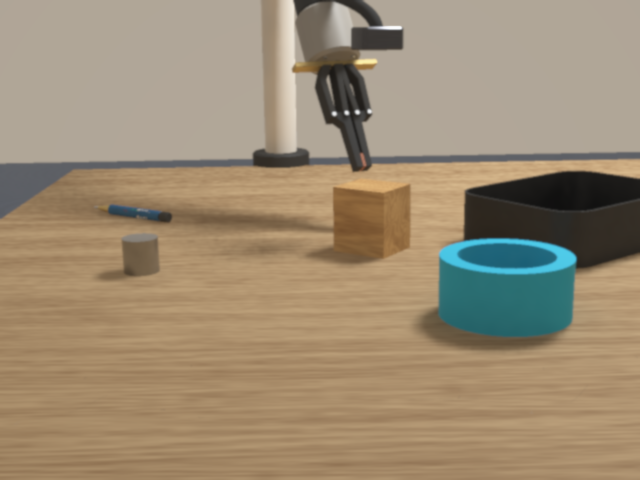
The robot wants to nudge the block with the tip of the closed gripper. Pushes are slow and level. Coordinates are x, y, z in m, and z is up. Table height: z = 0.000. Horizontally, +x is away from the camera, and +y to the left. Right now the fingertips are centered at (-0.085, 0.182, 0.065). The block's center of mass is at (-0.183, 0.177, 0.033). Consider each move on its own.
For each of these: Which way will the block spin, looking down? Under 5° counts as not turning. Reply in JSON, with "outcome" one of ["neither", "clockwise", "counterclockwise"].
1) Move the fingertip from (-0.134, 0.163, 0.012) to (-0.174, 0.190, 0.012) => {"outcome": "counterclockwise"}
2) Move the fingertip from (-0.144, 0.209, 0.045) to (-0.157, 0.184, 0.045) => {"outcome": "clockwise"}
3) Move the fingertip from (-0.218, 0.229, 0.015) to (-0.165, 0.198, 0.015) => {"outcome": "clockwise"}
